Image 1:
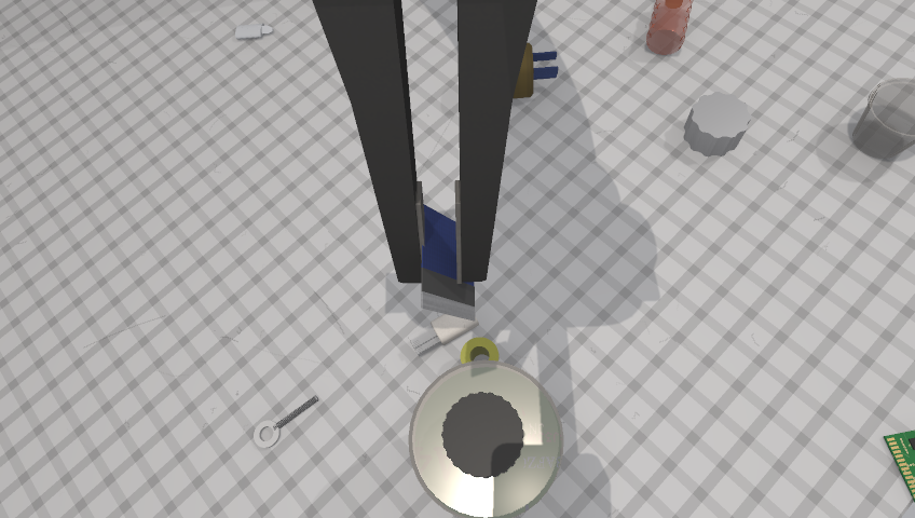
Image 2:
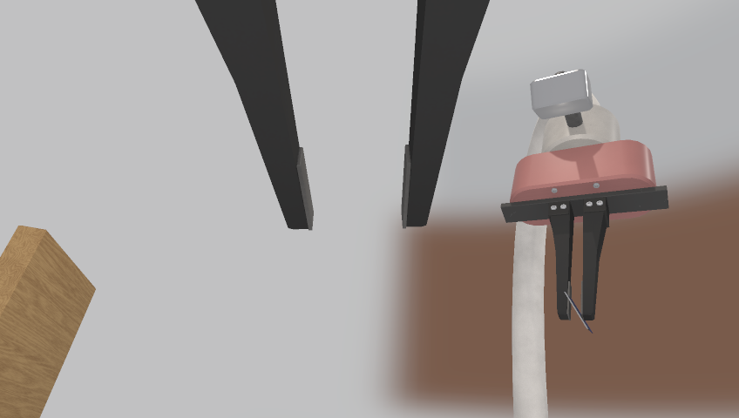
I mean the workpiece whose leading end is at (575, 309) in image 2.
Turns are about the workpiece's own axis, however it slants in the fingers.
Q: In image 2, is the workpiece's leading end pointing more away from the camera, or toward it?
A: toward
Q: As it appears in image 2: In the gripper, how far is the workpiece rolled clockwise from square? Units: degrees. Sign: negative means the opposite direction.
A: -27.6
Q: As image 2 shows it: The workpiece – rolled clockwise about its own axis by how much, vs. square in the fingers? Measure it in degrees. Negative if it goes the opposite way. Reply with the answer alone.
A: -27.6
